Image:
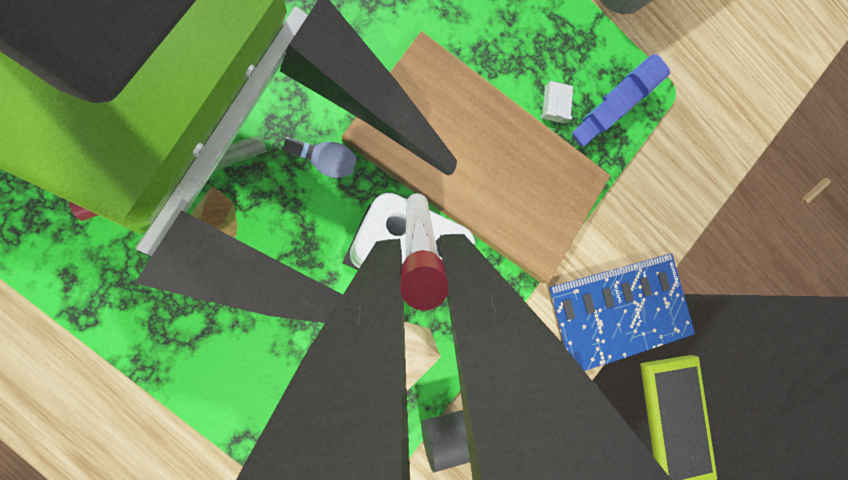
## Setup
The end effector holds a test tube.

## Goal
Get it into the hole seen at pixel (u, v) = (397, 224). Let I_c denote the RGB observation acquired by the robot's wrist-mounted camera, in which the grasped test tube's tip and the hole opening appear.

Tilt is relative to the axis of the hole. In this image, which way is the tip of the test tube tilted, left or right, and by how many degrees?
Right, 9 degrees
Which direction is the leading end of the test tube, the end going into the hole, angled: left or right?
right
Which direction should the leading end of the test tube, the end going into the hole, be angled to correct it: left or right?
left
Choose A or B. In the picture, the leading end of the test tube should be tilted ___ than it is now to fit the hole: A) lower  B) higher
A
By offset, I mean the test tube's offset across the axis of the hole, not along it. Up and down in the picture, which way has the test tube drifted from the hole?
Up
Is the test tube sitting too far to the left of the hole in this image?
No
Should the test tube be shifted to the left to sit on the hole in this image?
Yes
